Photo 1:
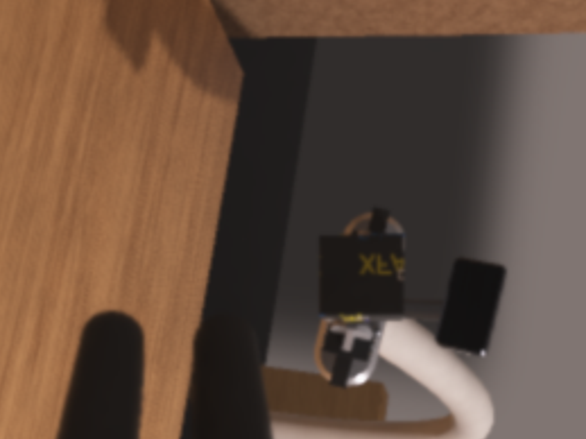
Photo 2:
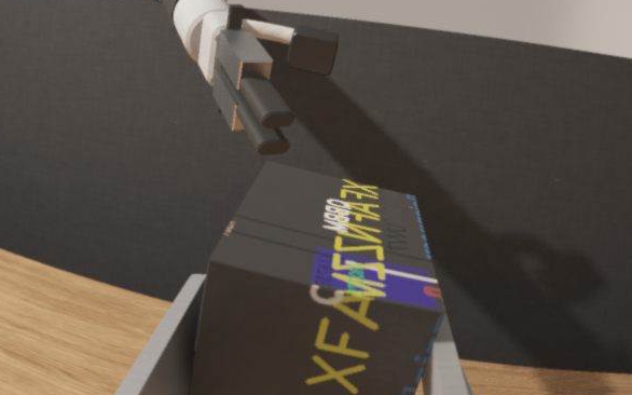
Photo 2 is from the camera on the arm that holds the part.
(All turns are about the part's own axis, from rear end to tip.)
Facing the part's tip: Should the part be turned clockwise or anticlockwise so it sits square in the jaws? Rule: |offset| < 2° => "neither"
clockwise
